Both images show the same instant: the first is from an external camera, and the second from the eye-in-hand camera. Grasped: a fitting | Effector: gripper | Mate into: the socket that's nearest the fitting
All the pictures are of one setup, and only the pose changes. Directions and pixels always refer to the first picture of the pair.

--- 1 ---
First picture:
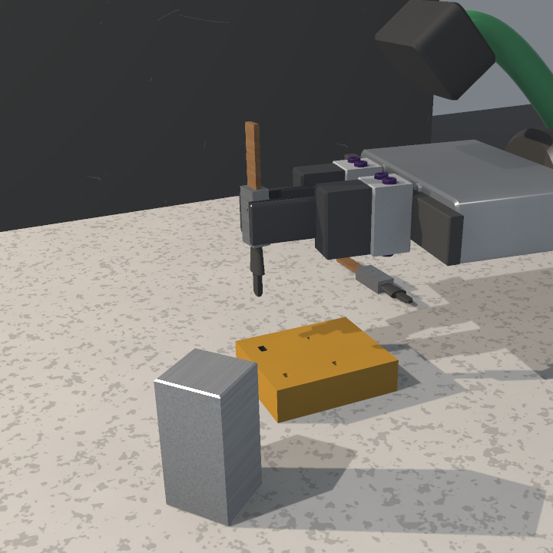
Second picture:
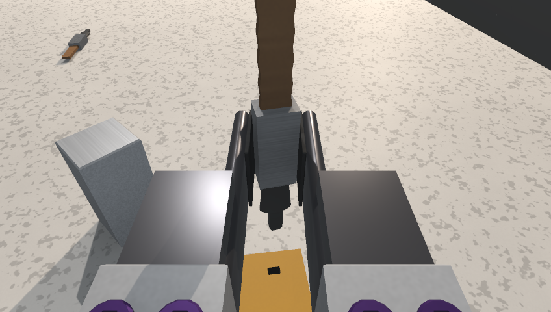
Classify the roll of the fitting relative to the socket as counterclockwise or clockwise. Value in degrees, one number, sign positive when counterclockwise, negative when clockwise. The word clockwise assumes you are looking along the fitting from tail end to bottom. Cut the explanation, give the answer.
6

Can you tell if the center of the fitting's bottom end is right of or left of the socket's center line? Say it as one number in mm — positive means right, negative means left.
-1.0

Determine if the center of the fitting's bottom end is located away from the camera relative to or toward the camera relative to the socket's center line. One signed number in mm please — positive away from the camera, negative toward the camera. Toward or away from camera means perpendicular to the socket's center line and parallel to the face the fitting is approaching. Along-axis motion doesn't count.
0.3

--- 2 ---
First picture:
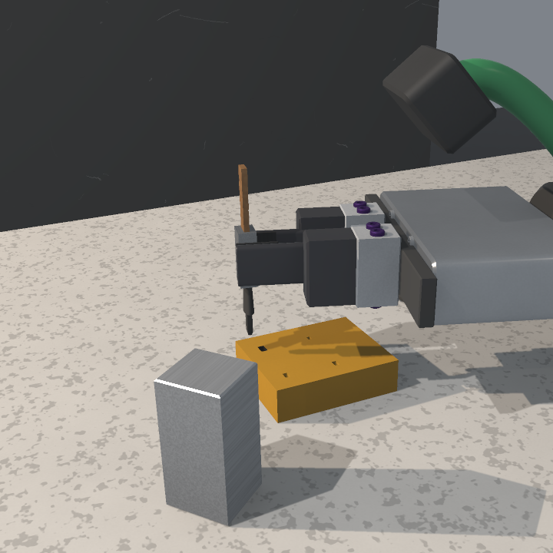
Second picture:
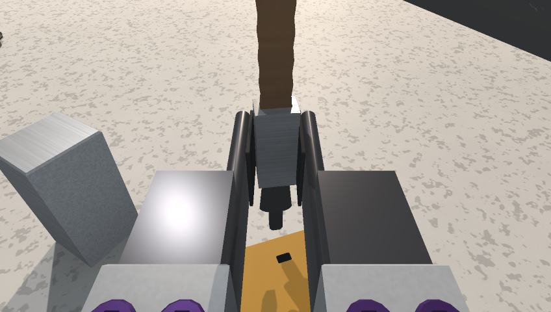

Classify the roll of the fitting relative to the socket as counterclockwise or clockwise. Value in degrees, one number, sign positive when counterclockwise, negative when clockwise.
-12

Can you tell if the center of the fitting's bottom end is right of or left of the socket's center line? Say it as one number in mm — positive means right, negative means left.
-5.4

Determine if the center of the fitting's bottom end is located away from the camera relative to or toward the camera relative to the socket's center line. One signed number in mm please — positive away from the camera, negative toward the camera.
-3.0

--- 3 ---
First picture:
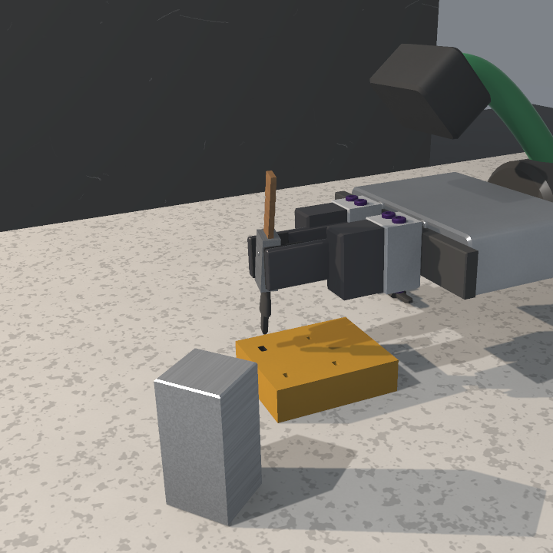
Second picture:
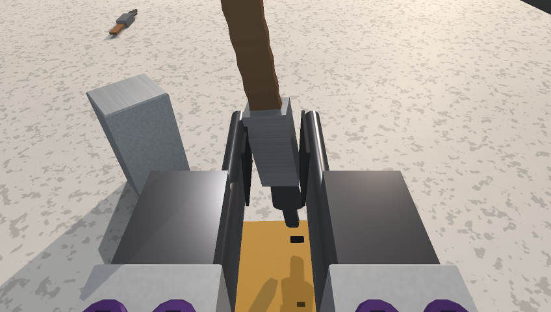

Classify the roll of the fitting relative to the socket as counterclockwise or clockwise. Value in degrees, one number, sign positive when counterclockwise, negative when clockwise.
-9

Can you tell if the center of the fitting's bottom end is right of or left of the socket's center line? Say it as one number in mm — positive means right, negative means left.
0.9

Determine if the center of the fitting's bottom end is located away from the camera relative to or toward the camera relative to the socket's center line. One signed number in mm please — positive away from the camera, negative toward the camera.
-1.1

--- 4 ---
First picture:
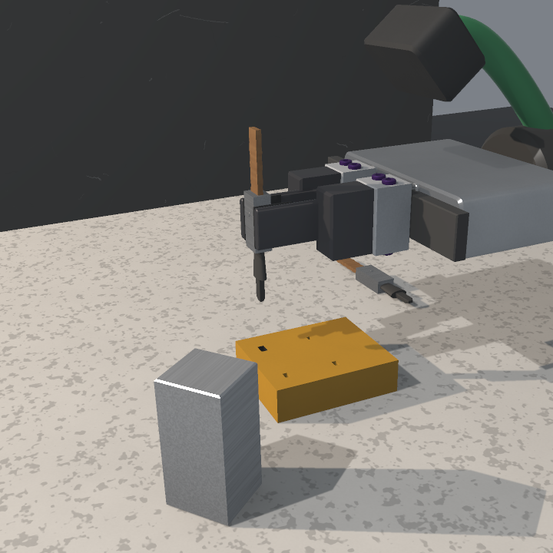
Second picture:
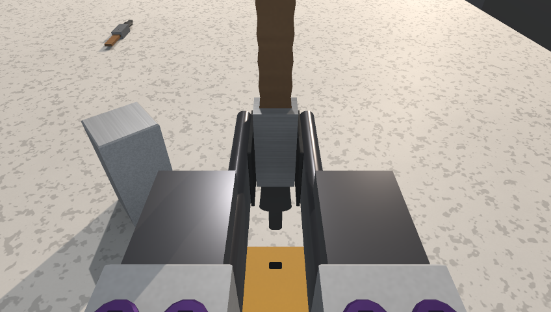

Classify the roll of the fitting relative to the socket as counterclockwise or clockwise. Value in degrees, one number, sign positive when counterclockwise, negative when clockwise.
0

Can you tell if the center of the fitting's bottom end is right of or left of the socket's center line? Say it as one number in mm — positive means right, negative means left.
0.0

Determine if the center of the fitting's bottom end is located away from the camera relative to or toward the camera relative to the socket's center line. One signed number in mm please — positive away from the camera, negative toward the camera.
0.0

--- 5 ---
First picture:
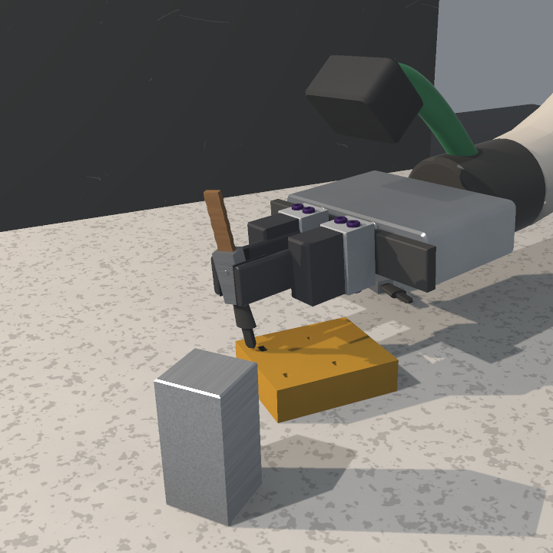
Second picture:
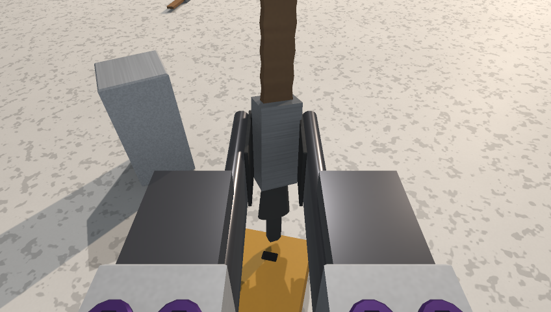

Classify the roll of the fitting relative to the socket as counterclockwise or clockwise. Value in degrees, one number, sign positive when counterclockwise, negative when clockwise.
36

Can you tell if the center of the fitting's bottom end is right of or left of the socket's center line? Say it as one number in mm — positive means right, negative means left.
-4.6

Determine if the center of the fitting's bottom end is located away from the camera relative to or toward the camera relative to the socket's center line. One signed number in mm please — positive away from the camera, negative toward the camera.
-1.8
